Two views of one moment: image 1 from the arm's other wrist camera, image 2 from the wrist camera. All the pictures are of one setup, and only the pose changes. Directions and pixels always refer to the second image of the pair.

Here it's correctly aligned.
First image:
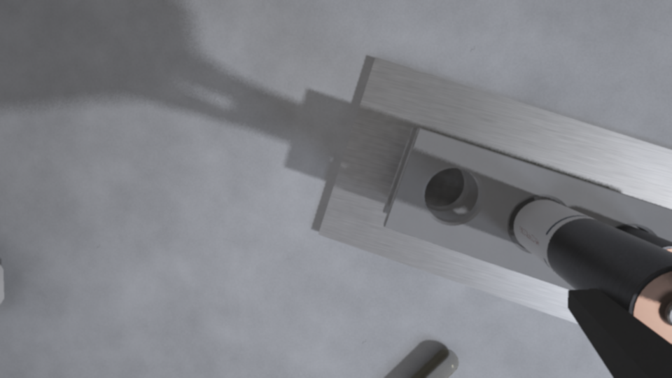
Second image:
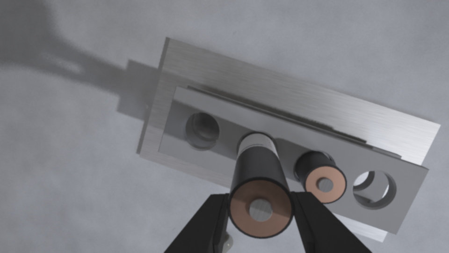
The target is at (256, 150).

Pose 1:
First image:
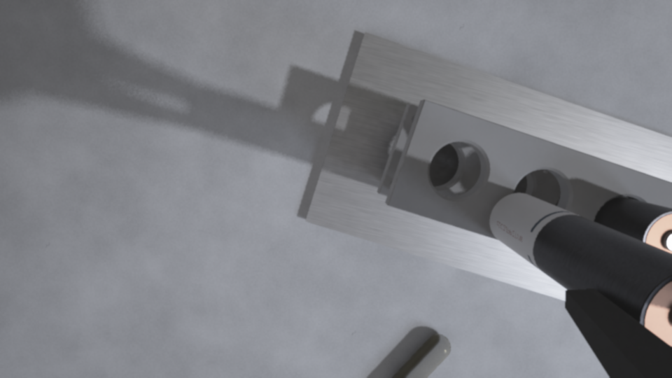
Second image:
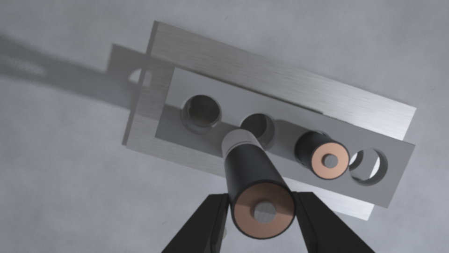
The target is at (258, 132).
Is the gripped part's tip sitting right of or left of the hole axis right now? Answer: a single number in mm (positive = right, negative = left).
-11.2
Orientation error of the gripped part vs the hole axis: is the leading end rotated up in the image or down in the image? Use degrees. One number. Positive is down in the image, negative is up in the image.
-3
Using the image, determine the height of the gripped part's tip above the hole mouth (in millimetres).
2.3

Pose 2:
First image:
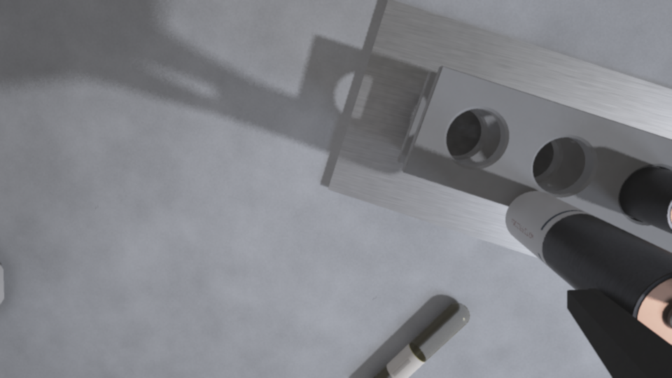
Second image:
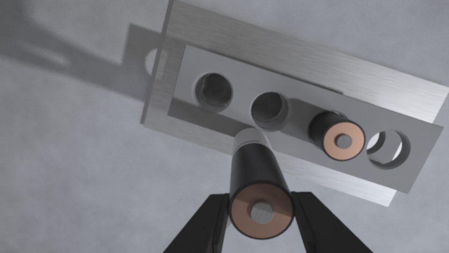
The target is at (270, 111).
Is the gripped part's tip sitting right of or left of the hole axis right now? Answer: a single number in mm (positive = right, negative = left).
-10.9
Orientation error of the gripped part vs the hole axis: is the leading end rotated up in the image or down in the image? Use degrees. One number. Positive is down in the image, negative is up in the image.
0
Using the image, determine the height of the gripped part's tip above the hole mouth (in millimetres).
3.3

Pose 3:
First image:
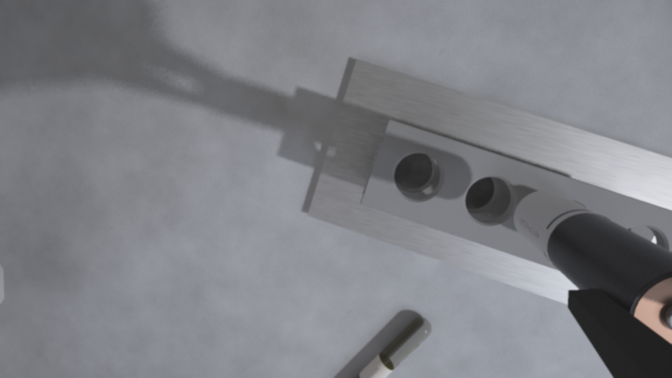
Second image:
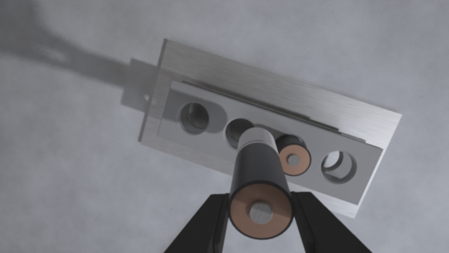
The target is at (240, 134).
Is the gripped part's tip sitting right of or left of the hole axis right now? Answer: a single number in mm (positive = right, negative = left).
10.9
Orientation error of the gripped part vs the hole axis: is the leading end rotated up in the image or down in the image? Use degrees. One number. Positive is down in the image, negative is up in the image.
-4
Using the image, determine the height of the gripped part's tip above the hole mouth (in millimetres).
29.6

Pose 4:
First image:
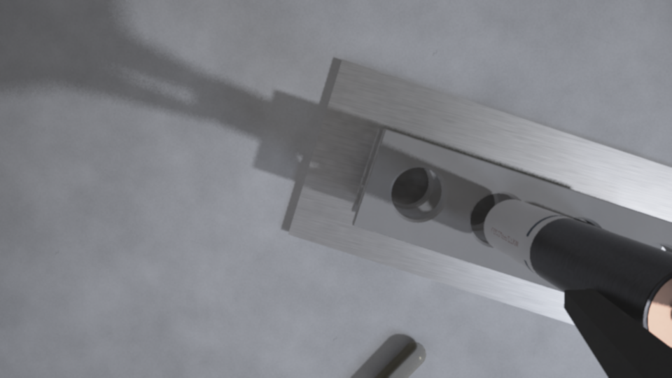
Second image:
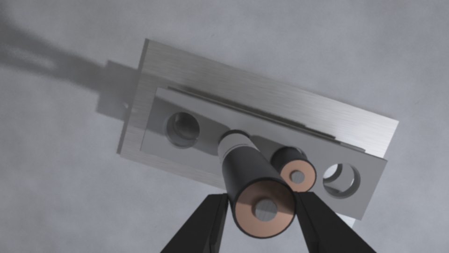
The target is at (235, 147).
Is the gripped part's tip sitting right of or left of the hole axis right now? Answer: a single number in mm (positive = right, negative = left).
-0.1
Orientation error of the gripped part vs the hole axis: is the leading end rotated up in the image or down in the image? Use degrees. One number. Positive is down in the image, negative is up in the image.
0
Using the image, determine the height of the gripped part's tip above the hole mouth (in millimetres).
11.0
